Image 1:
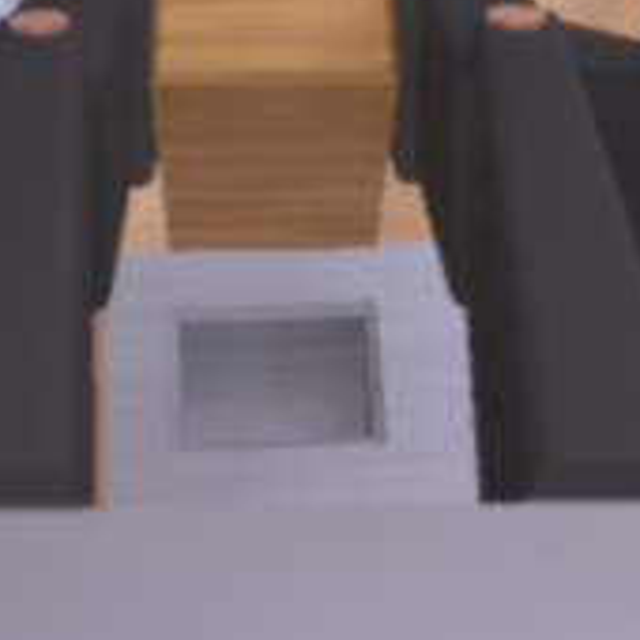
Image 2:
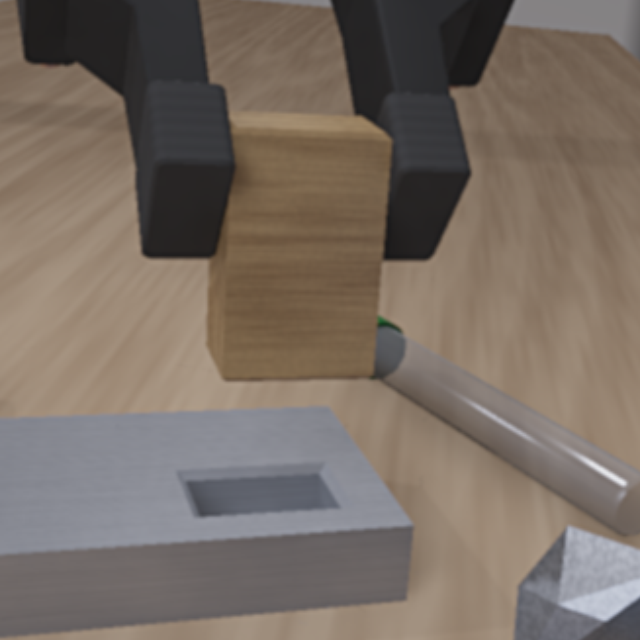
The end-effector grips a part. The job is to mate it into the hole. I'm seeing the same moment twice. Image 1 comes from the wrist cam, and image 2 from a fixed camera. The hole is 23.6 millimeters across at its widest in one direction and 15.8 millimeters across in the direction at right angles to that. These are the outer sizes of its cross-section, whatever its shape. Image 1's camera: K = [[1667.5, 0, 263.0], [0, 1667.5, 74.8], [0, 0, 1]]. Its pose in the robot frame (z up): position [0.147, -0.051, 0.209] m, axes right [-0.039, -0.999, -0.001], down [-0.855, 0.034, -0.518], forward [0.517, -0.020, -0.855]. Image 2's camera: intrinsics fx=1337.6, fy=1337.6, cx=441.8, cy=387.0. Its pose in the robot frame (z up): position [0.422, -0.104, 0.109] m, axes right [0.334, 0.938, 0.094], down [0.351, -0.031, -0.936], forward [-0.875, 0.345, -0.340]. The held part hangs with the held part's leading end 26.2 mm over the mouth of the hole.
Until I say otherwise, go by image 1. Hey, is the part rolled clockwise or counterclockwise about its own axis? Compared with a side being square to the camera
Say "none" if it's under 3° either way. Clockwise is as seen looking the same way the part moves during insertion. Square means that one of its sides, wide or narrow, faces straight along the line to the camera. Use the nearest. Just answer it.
none

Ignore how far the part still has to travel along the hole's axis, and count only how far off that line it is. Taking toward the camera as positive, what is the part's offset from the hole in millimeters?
-12 mm

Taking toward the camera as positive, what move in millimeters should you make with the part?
12 mm

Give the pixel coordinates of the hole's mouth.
(274, 373)

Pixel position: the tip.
(271, 192)

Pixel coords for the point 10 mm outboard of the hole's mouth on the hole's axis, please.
(274, 343)

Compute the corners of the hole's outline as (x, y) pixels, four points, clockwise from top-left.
(177, 317), (365, 310), (374, 432), (179, 439)

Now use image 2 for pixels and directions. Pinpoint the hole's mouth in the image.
(263, 488)

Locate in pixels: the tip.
(287, 365)

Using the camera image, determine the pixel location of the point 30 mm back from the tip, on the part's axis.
(299, 172)

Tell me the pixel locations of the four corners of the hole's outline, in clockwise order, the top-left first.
(185, 473), (320, 465), (344, 504), (201, 513)

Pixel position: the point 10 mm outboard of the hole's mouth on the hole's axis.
(266, 433)

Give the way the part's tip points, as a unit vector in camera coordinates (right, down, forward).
[-0.09, 0.94, 0.34]

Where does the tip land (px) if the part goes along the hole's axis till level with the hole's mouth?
(279, 518)

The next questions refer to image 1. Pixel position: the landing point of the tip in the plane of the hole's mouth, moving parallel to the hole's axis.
(270, 287)
